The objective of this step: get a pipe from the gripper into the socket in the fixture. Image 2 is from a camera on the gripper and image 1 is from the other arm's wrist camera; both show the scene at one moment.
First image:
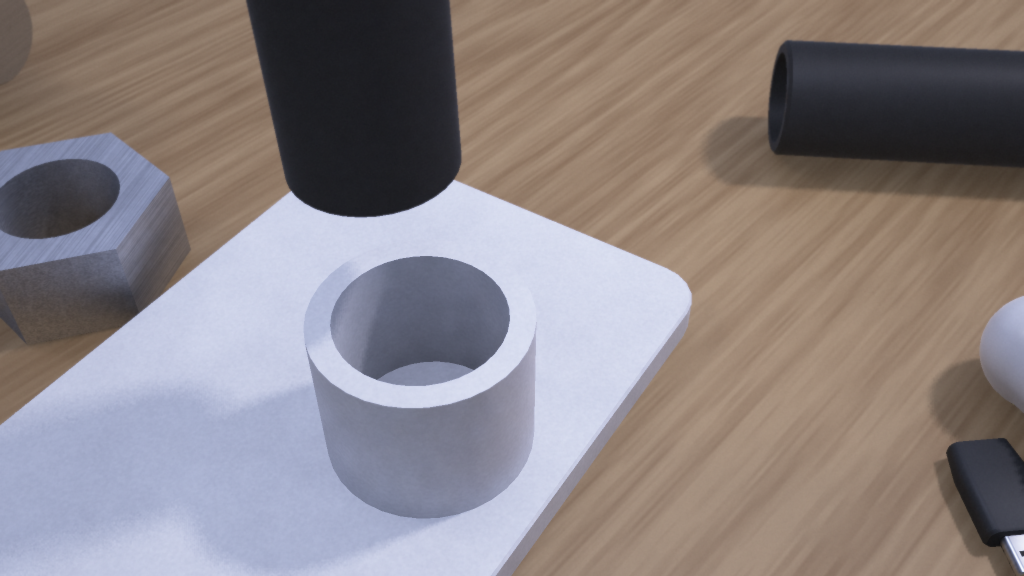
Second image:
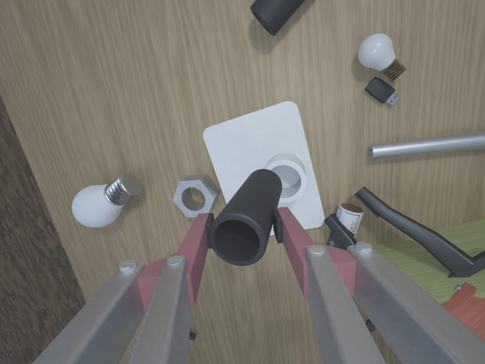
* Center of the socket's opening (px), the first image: (420, 317)
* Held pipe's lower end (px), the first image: (373, 161)
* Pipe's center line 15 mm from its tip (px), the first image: (360, 74)
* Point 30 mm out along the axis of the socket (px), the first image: (406, 165)
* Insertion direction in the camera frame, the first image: [0.00, 0.71, 0.70]
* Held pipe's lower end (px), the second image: (263, 186)
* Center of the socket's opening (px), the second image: (283, 181)
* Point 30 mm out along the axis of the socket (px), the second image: (281, 195)
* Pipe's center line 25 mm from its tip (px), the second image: (257, 199)
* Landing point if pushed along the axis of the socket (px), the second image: (267, 177)
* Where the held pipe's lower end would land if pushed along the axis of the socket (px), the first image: (386, 265)

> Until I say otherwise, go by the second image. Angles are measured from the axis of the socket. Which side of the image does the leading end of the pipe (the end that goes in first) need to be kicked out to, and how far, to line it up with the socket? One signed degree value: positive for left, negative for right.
2.4°

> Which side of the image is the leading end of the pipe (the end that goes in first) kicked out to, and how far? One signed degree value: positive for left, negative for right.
-2.4°

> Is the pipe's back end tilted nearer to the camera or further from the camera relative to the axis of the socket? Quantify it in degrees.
0.5° further

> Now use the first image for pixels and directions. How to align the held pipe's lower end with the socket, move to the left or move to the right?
Right
